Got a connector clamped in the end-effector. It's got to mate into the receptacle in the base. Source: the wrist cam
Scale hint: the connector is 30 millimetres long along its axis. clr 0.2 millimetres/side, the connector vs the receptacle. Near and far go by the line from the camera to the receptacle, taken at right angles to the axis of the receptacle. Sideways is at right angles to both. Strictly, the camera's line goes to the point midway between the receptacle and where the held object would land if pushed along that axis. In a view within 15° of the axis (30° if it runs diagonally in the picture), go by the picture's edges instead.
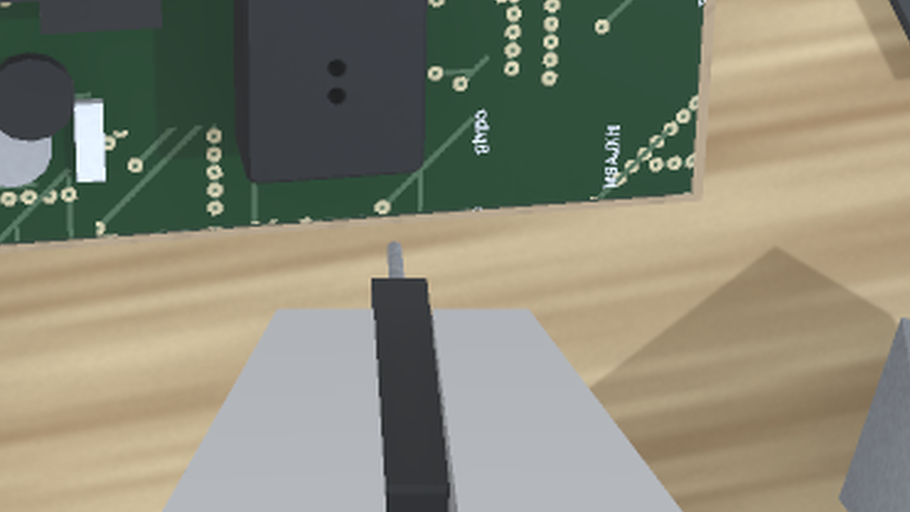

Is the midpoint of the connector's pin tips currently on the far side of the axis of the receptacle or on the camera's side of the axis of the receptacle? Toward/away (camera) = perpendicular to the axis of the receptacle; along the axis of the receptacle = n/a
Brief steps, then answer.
Tip at (394, 265), receptacle at (336, 82)
Gap along the axis ≈ 33.8 mm
Pushed straight in, it lands at (316, 70)
Its miss has a component of 19.5 px towards the camera
Scale that way ≈ 10.8 px/mm
Offset = 19.5 / 10.8 = 1.8 mm
Answer: Camera's side
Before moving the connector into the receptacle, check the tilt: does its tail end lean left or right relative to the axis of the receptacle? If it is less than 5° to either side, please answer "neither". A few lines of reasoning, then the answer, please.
Tip at (394, 265)
20 mm back along its center line: (407, 433)
If it were straight, that would be at (461, 432)
The difference has a component of 50.3 px left
At about 17.34 px/mm, that's 50.3 / 17.34 = 2.9 mm
Its tail end leans asin(2.9 / 20) = 8° that way, so its tip points right
Answer: Left
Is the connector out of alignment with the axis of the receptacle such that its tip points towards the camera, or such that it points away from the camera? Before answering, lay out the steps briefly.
Tip at (394, 265)
20 mm back along its center line: (407, 433)
If it were straight, that would be at (461, 432)
The difference has a component of 17.4 px towards the camera
At about 14.66 px/mm, that's 17.4 / 14.66 = 1.2 mm
Its tail end leans asin(1.2 / 20) = 3° that way, so its tip points away from the camera
Answer: Away
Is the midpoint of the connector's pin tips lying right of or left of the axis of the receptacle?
Left
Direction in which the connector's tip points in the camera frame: [0.00, -0.29, 0.96]
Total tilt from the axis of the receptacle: 9°
